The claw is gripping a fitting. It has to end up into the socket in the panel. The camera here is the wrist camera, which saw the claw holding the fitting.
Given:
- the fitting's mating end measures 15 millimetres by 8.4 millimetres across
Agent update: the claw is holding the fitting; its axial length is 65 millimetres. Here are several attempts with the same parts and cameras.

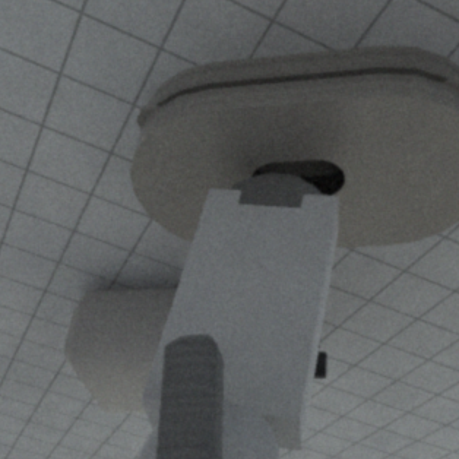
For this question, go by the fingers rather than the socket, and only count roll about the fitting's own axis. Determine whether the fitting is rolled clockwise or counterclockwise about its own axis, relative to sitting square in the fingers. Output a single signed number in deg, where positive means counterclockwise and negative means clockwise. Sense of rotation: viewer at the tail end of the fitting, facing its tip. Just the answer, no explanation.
-4

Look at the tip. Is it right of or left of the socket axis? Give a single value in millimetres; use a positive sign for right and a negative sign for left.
-3

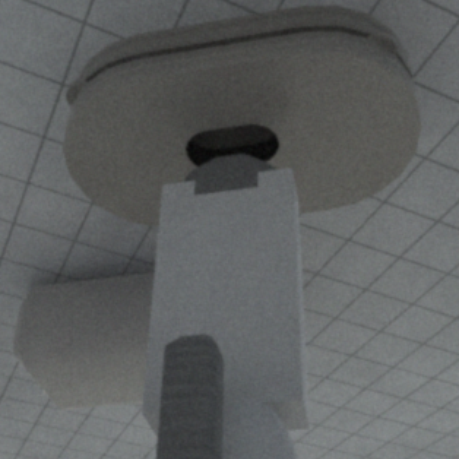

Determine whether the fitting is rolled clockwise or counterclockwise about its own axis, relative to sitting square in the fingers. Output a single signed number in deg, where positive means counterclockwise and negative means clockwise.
0

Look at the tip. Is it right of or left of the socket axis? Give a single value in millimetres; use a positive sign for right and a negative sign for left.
0

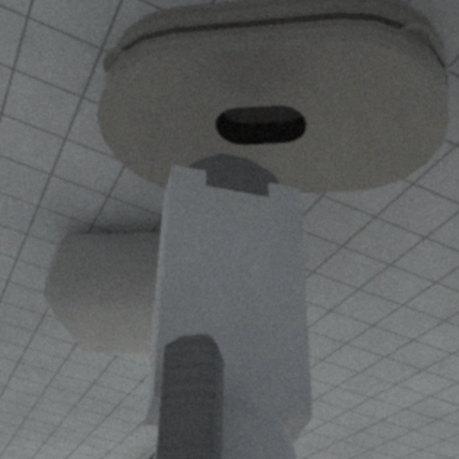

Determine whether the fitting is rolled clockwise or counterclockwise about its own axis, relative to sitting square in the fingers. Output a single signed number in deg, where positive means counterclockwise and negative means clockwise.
-25

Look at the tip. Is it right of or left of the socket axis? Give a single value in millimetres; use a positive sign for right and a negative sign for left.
-4

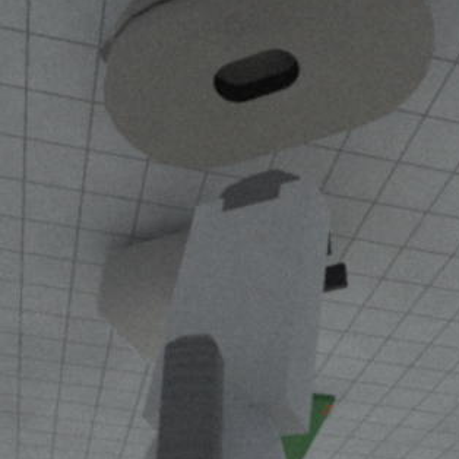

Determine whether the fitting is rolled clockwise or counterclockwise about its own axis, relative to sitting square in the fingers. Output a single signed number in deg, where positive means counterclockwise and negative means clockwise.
15

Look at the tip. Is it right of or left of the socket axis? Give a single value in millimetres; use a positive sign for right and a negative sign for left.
2

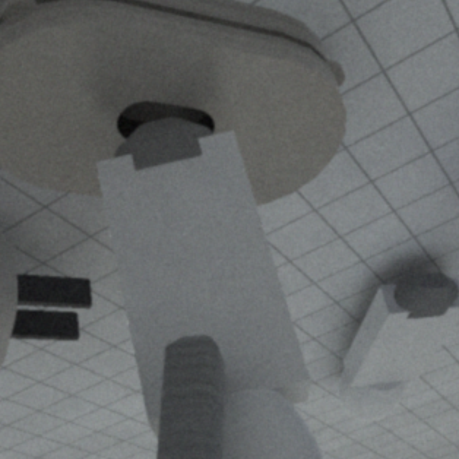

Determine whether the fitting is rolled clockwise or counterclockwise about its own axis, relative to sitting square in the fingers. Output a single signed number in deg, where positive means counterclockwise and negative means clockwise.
-6

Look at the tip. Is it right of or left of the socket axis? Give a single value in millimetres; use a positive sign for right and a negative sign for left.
-1
